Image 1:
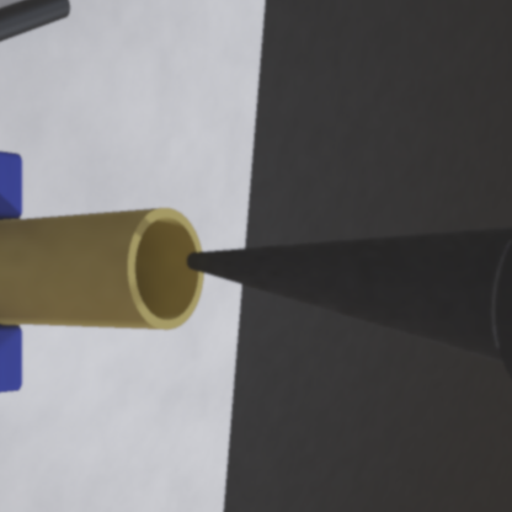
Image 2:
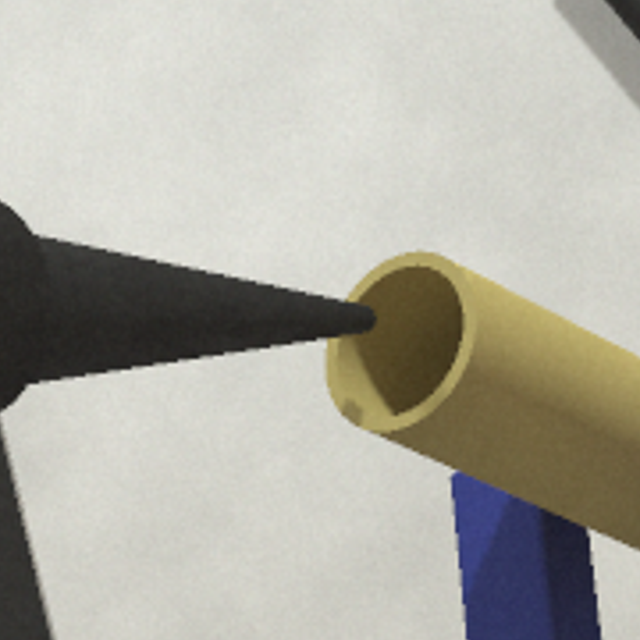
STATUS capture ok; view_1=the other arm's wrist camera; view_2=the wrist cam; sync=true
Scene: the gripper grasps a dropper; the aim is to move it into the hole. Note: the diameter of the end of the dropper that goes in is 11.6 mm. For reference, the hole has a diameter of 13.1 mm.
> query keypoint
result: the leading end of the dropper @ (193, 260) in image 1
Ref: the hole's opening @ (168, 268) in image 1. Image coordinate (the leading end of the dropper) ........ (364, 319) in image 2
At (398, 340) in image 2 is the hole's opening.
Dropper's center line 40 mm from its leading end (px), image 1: (450, 288)
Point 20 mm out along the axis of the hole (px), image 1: (307, 265)
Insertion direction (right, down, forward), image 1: [-0.77, 0.00, 0.63]
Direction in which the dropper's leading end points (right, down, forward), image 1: [-0.52, -0.09, 0.85]
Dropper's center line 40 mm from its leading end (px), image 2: (58, 310)
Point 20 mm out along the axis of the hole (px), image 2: (232, 261)
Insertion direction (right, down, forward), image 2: [0.78, 0.31, 0.55]
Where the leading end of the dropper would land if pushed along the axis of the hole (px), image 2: (388, 330)
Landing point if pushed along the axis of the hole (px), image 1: (174, 261)

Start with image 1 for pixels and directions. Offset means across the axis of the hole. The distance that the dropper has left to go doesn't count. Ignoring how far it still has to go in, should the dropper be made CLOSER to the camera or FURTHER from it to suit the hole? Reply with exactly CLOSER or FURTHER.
CLOSER

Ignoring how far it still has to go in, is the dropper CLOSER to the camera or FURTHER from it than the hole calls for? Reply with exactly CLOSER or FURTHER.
FURTHER

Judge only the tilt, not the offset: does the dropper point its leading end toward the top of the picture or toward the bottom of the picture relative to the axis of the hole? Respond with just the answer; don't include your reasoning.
Up

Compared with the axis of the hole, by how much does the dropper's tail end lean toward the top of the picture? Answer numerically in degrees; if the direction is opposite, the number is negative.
-4.3

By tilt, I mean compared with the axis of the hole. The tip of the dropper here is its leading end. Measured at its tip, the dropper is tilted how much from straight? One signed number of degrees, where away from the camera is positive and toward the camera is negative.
+19.8°

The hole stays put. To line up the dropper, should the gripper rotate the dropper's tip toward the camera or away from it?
Rotate the tip 19.8° toward the camera.

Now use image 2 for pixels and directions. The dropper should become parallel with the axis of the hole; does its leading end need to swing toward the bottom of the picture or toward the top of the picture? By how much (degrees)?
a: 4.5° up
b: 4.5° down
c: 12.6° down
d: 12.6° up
c

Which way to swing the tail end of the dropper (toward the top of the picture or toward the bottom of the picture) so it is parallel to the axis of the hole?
Up
